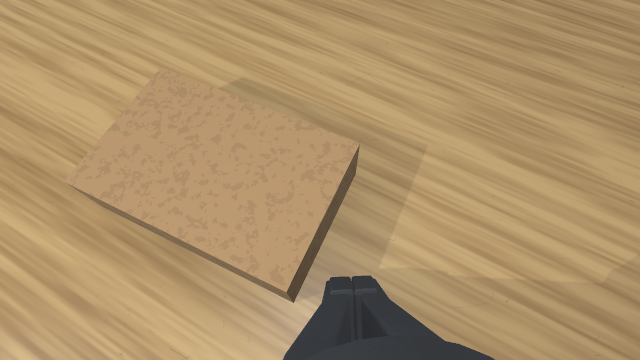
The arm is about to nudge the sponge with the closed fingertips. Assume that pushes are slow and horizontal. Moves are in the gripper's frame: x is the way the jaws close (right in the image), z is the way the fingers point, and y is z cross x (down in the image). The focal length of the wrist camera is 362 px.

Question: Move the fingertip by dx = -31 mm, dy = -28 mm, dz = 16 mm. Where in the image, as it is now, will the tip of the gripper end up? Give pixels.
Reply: [276, 229]

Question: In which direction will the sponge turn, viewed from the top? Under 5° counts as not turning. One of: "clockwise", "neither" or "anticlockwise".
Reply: neither
